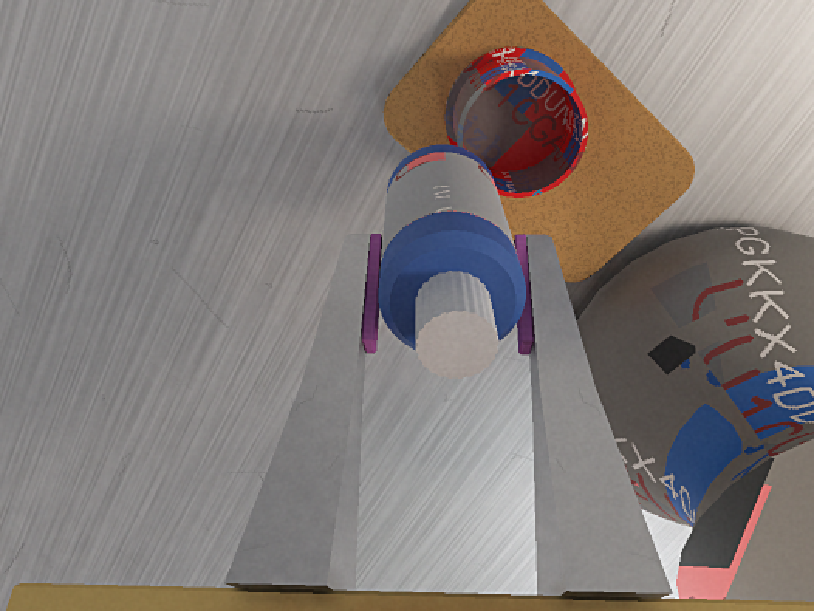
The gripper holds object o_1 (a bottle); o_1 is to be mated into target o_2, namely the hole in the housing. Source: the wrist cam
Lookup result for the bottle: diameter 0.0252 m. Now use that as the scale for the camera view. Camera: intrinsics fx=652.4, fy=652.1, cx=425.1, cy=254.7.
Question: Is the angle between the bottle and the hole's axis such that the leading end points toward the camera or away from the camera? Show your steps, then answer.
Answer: Leading end at [441, 194]
50 mm back along its center line: [453, 310]
If it were straight, that would be at [451, 297]
The difference has a component of 13.0 px away from the camera
At about 5.37 px/mm, that's 13.0 / 5.37 = 2.4 mm
Its tail end leans asin(2.4 / 50) = 3° that way, so its leading end points toward the camera
Answer: toward

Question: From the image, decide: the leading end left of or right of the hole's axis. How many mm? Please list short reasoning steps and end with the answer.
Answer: Leading end at [441, 194], hole at [522, 136]
Gap along the axis ≈ 2.9 mm
Pushed straight in, it lands at [440, 189]
Its miss has a component of 93.9 px left
Scale that way ≈ 4.34 px/mm
Offset = 93.9 / 4.34 = 21.6 mm
Answer: left, 21.6 mm

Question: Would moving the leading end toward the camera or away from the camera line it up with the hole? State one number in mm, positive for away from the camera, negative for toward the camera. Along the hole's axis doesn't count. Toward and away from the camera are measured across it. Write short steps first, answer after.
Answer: Leading end at [441, 194], hole at [522, 136]
Gap along the axis ≈ 2.9 mm
Pushed straight in, it lands at [440, 189]
Its miss has a component of 26.5 px away from the camera
Scale that way ≈ 4.12 px/mm
Offset = 26.5 / 4.12 = 6.4 mm
Answer: -6.4

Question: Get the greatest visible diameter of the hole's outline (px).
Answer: 123 px

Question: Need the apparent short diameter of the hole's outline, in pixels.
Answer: 115 px

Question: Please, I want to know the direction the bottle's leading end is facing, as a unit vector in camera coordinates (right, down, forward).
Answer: [-0.02, -0.47, 0.88]
